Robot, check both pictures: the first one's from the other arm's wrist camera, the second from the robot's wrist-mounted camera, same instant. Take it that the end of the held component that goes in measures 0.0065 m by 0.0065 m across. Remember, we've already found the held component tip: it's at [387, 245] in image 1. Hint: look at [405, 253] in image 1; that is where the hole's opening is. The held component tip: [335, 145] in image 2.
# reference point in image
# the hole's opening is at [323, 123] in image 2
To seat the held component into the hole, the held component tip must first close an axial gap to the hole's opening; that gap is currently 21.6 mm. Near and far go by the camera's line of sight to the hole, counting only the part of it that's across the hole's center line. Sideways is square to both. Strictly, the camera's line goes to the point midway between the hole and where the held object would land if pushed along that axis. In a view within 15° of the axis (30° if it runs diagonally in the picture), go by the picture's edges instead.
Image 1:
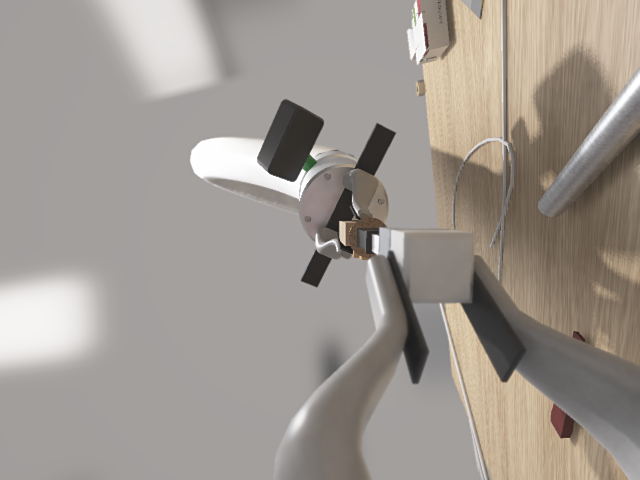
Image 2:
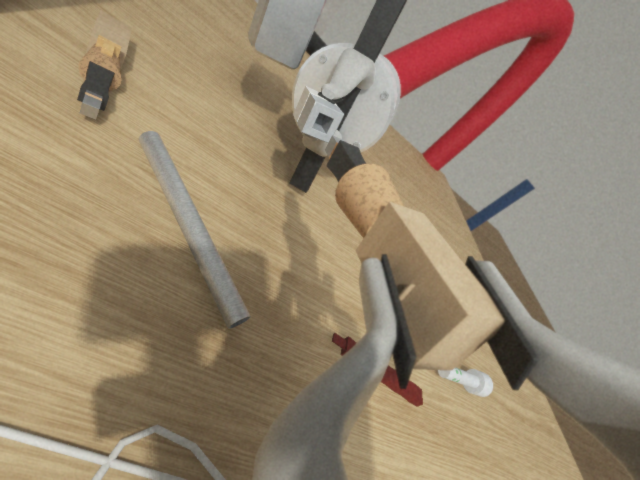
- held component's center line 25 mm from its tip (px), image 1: [373, 239]
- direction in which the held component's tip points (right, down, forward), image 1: [0.04, 0.08, -1.00]
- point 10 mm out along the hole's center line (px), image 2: [328, 132]
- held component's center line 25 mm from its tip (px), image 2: [354, 176]
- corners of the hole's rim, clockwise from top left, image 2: [319, 112], [334, 119], [326, 134], [312, 128]
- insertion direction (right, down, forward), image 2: [-0.23, -0.64, 0.73]
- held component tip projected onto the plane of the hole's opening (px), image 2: [322, 124]
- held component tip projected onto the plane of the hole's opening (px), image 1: [406, 253]

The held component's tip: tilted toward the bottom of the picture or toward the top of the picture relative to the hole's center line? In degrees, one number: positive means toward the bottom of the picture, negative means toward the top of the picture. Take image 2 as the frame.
0

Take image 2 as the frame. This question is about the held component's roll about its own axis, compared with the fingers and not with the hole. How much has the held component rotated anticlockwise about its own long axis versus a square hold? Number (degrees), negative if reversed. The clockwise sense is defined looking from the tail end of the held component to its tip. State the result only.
-25

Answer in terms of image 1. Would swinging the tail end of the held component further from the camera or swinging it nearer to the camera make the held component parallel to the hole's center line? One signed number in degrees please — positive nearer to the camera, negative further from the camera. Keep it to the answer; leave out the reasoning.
0
